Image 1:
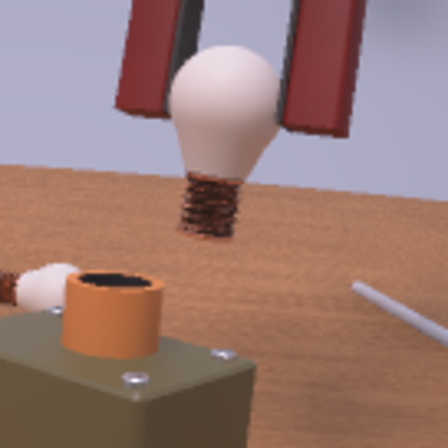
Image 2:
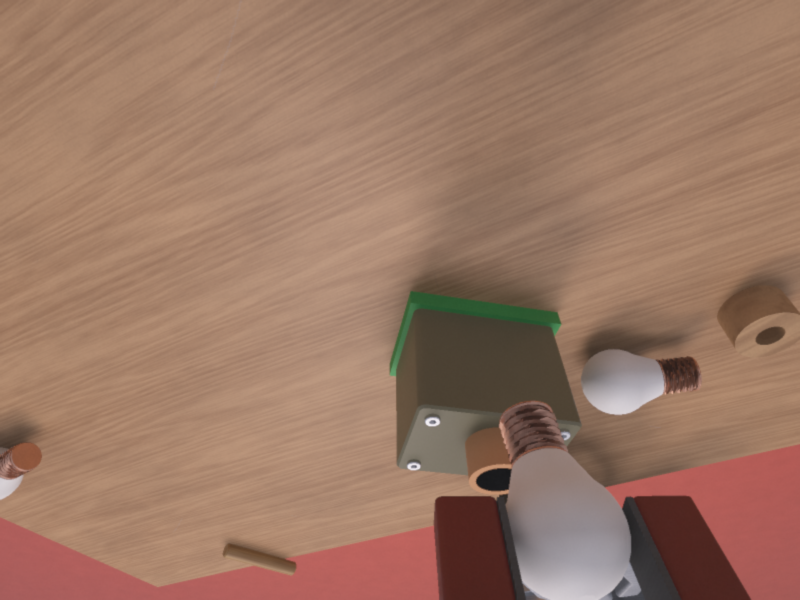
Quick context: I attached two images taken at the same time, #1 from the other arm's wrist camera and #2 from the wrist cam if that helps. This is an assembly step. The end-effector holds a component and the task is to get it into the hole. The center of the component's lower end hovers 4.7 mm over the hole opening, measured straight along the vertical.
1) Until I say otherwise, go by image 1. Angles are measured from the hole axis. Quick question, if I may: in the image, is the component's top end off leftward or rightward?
It is off 5° rightward.
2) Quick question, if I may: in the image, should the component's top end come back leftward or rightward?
It should come back 5° leftward.
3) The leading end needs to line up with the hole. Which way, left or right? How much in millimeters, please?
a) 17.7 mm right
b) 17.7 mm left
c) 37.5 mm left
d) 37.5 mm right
b
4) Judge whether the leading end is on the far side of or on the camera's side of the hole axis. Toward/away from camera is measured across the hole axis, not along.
Far side
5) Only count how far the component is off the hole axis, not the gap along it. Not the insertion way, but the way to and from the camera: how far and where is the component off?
36.3 mm too far from the camera
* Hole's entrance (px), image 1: x=114, y=280
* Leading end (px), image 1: x=204, y=236
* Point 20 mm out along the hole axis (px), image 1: x=122, y=175
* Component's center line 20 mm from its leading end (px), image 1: x=220, y=147
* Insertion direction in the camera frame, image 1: [-0.06, 0.98, 0.21]
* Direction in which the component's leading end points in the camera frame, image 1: [-0.15, 0.97, 0.21]
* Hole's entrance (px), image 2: x=499, y=480
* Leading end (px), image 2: x=525, y=416
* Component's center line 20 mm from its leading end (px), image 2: x=549, y=489
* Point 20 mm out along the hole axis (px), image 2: x=509, y=546
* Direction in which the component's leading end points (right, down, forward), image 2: [-0.08, -0.64, 0.76]
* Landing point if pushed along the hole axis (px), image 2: x=522, y=401
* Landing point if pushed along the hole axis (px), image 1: x=202, y=256
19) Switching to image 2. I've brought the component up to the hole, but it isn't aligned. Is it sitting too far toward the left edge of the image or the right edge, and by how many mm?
The right edge, 10.2 mm
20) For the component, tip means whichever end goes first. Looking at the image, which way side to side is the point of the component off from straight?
Left
